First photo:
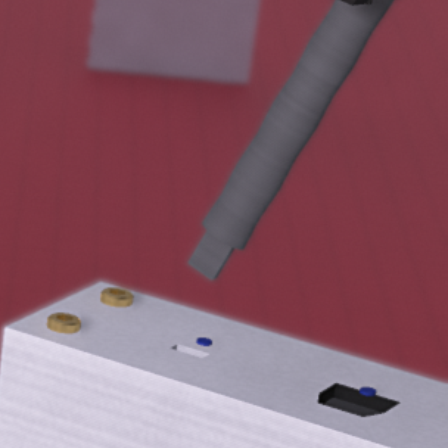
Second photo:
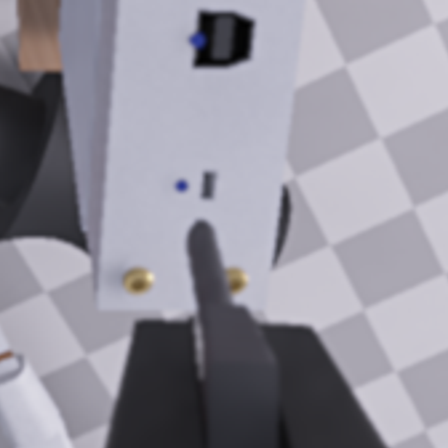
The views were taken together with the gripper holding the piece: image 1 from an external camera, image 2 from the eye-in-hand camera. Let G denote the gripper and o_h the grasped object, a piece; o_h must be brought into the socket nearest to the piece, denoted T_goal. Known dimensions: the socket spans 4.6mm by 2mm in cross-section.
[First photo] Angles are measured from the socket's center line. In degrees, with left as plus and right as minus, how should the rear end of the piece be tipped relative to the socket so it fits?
+21°
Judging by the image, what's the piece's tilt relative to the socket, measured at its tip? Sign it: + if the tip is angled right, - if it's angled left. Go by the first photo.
-21°
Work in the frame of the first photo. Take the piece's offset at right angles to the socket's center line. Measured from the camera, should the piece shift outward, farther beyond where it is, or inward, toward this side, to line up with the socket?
Inward
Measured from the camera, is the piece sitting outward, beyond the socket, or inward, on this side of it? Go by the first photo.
Outward
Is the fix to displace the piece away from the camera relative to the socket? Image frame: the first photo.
No
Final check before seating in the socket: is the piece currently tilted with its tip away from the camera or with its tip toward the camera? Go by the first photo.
It is tilted with its tip 2° away from the camera.
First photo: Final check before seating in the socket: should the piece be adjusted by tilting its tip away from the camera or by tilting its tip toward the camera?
It should be adjusted by tilting its tip 2° toward the camera.
